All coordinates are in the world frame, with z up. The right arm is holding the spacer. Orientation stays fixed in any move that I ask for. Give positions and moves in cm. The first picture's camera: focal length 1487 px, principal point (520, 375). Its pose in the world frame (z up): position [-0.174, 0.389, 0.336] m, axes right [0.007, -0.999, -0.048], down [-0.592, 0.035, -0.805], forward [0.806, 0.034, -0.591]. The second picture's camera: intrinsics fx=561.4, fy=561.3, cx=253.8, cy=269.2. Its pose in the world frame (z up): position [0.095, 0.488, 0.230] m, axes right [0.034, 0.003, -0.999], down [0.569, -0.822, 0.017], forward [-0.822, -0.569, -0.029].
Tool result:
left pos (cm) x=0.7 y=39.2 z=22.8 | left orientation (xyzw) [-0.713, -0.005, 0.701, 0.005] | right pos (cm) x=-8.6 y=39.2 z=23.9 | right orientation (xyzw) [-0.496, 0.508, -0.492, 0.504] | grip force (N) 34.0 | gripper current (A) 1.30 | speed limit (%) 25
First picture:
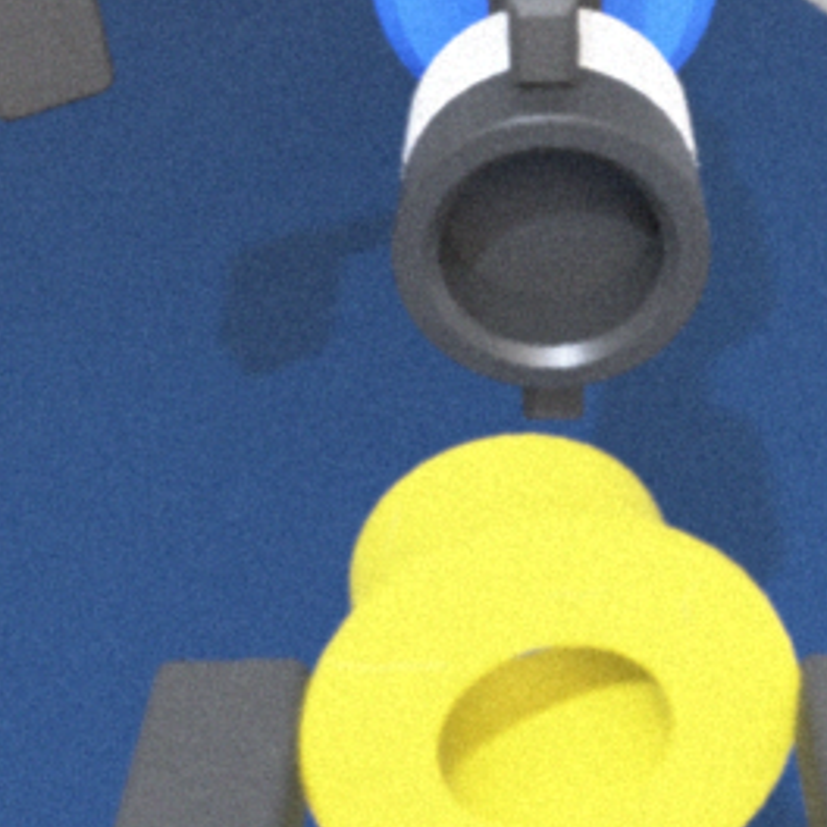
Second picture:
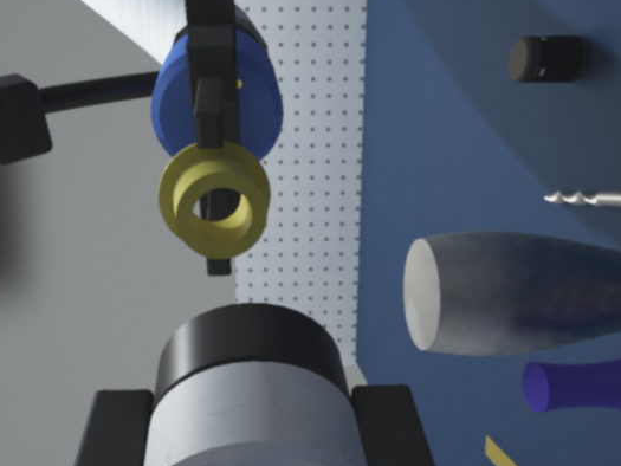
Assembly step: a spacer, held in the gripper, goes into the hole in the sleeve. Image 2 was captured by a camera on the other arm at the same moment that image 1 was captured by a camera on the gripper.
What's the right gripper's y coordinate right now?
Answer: 39.2 cm
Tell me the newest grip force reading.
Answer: 34.0 N
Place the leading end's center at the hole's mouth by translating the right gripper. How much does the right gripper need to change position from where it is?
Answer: x=6.9 y=-0.4 z=-0.7
